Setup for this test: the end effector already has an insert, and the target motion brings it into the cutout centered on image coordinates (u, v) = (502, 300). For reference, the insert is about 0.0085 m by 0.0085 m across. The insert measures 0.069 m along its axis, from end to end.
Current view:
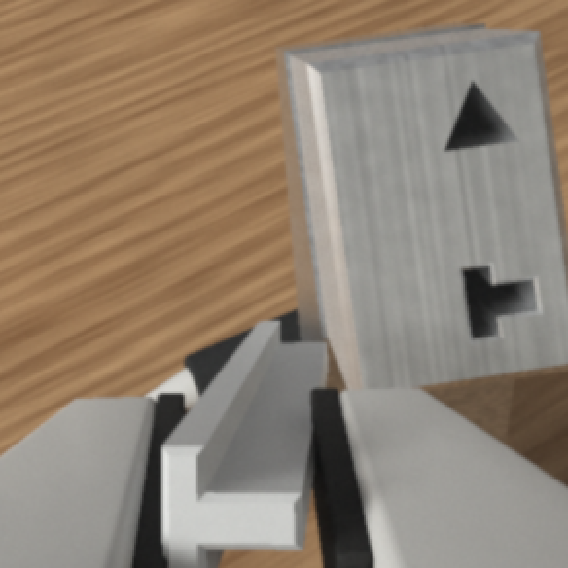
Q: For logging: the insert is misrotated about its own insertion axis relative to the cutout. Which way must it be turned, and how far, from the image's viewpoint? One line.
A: counterclockwise 6 degrees

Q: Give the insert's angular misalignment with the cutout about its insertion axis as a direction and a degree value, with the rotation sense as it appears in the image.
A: clockwise 6 deg

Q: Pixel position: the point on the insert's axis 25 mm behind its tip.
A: (280,391)

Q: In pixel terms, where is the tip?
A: (293,355)

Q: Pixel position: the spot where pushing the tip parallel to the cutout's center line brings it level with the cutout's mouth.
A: (287,329)

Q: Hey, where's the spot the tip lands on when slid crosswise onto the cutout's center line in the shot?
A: (527,324)

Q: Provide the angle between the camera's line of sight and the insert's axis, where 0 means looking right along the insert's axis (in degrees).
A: 9

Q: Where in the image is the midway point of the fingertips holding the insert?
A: (249,441)

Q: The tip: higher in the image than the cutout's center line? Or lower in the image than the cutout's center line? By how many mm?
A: 3.6 mm lower

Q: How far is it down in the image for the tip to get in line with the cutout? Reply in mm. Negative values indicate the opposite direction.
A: -3.6

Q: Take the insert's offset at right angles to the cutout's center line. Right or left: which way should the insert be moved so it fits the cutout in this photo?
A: right

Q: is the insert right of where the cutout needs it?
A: no

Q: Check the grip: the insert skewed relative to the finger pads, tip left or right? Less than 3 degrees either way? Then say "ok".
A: Right

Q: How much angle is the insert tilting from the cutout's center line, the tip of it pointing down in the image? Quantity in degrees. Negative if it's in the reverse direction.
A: 11

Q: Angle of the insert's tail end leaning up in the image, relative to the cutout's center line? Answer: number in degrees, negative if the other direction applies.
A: 11
